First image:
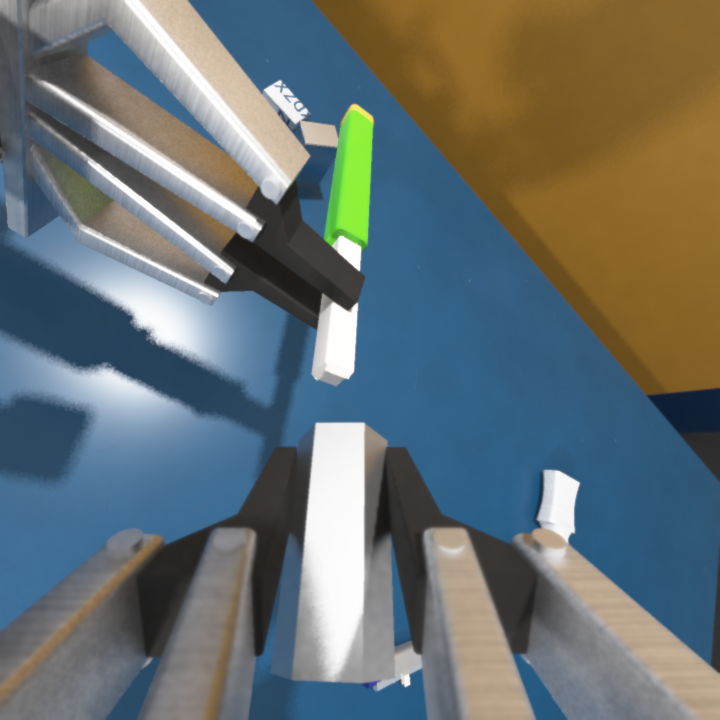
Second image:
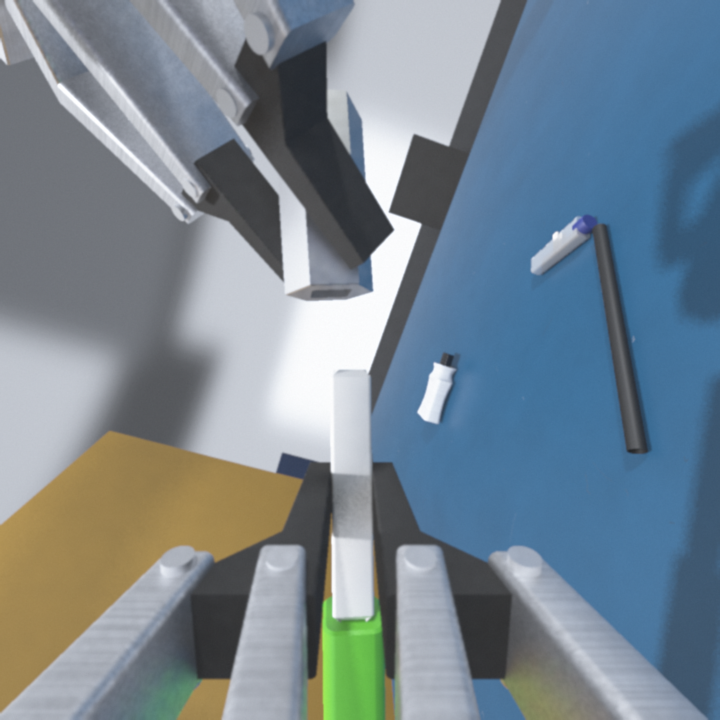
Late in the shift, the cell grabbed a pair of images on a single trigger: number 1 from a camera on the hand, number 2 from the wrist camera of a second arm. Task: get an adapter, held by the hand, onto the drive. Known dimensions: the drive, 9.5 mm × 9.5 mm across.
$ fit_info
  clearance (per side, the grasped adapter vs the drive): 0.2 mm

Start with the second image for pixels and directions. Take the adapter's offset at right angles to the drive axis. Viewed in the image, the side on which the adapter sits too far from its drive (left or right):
Left

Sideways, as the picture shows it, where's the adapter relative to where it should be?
Too far left

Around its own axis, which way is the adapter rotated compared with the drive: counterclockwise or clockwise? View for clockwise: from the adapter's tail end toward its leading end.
counterclockwise

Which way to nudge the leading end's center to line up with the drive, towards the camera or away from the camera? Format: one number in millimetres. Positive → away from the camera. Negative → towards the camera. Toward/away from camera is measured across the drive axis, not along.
-2.4

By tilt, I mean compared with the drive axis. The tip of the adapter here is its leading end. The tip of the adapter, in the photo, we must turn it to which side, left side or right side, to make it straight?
left
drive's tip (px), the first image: (331, 378)
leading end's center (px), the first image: (342, 439)
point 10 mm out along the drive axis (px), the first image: (328, 409)
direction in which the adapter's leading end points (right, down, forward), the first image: [0.03, -0.80, 0.60]
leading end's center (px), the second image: (330, 293)
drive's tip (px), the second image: (349, 369)
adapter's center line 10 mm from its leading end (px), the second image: (327, 255)
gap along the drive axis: 19.3 mm
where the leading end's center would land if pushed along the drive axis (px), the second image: (331, 369)
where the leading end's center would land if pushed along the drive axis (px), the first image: (347, 375)
